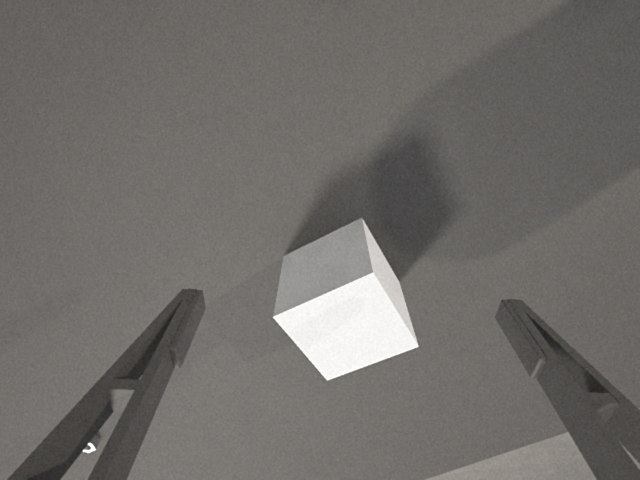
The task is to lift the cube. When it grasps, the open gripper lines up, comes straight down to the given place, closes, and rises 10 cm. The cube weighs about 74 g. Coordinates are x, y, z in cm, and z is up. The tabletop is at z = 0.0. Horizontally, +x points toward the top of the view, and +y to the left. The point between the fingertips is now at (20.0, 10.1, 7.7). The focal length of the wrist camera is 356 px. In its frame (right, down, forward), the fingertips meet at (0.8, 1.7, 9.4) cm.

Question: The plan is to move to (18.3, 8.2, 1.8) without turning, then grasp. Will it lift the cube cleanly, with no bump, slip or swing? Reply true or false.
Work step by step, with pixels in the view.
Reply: Open fingertips: (294, 239) and (474, 245)
Their height above the table: 1.8 cm
Way in: clear.
The fingers overlap it by 2.5 cm from their tips.
They only catch its edge, so the first finger pushes it aside.
Answer: false

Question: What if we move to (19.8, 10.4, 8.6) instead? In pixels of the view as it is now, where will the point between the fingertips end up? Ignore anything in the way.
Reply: (341, 337)

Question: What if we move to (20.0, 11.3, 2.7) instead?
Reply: (310, 217)

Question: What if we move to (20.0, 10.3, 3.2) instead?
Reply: (337, 223)

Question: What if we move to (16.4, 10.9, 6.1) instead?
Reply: (320, 352)

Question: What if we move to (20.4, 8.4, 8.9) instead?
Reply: (431, 326)

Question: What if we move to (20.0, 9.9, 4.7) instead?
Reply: (351, 244)

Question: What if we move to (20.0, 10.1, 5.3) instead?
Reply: (346, 253)

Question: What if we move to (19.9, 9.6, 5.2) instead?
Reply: (361, 255)
